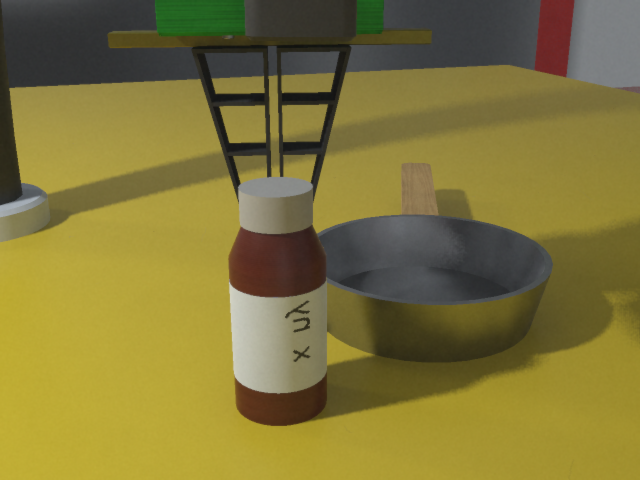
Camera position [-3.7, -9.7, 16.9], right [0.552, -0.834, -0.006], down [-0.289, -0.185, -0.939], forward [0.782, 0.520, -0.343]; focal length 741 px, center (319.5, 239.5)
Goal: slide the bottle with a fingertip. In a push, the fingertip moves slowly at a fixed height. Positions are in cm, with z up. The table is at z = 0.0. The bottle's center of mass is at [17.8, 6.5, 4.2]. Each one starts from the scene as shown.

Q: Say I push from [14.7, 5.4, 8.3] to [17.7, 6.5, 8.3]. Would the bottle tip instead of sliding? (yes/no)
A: yes

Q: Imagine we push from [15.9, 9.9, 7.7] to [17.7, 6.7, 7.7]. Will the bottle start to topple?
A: Yes
